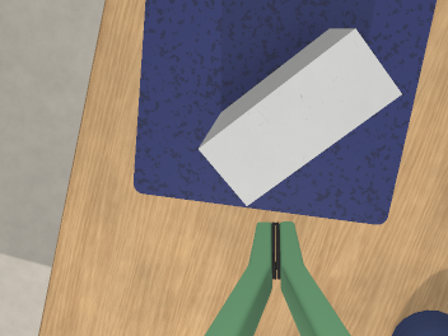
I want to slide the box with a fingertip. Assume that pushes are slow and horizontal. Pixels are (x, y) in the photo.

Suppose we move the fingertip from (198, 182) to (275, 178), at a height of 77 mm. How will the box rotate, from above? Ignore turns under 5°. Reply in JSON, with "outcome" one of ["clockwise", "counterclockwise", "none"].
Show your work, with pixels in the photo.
In the photo, it goes mostly right.
The center of mass is at (293, 105). Projected to the push's height, it's at (296, 114).
The push's line passes below the center of mass.
Pushing right, below the center of mass, turns it counterclockwise.
Answer: {"outcome": "counterclockwise"}
